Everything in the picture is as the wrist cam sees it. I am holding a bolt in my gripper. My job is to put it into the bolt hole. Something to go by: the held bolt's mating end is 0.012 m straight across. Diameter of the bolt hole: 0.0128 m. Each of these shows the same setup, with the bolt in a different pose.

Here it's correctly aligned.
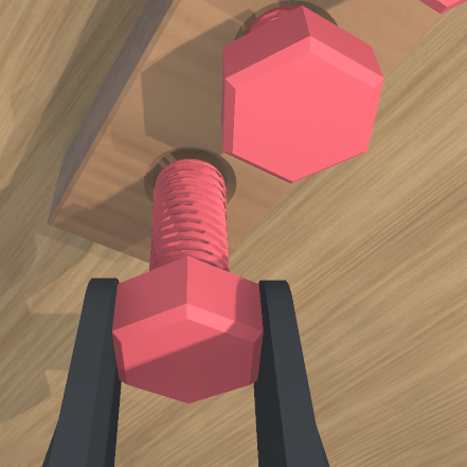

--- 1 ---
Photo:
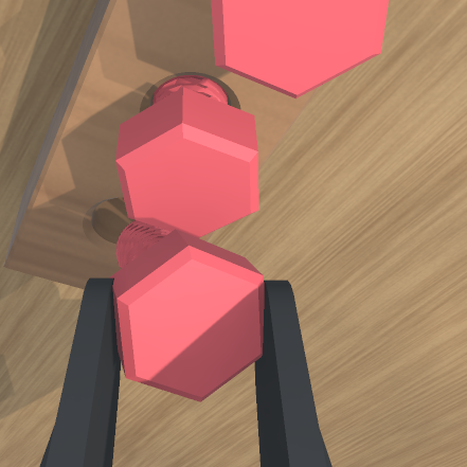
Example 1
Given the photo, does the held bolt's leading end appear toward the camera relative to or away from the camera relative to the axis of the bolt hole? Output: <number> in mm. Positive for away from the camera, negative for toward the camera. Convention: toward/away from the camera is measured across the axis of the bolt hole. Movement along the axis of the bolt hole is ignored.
-1
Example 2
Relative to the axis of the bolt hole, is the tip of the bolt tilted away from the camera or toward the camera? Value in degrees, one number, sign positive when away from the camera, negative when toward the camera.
33
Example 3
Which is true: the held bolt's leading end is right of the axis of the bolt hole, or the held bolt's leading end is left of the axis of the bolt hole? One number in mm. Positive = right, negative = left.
4
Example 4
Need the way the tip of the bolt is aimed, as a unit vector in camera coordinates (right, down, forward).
[-0.23, -0.26, 0.94]
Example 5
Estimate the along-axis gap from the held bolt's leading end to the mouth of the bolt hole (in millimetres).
5 mm

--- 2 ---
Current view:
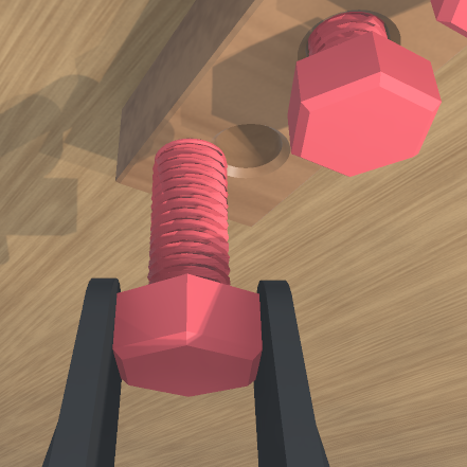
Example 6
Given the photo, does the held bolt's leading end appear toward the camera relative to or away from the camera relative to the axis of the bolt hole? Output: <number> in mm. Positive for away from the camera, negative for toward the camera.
-12
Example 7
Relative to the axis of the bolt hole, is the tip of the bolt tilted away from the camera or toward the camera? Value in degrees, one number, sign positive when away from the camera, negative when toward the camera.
0
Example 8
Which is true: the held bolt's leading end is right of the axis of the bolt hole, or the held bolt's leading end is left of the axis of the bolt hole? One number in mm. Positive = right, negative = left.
-10
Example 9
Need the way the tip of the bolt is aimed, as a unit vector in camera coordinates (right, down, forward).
[0.01, -0.84, 0.54]
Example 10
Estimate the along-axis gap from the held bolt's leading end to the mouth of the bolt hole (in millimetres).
12 mm

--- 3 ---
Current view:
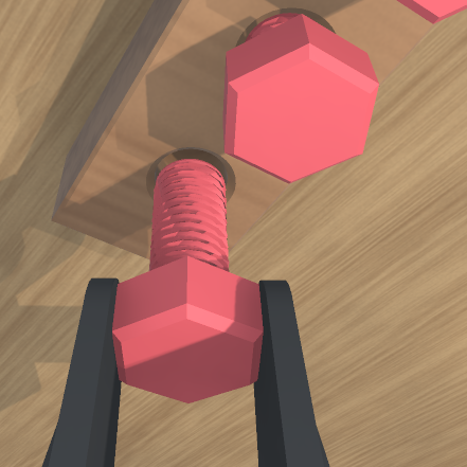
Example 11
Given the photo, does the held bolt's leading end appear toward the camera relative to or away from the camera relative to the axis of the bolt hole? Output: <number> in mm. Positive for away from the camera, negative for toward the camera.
-2
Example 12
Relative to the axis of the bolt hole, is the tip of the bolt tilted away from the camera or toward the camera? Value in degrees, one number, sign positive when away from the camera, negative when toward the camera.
0
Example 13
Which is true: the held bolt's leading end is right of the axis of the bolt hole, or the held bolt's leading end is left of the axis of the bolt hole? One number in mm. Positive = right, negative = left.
0
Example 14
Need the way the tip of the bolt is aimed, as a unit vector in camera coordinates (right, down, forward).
[0.01, -0.69, 0.72]
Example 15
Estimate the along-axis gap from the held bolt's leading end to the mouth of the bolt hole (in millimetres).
3 mm
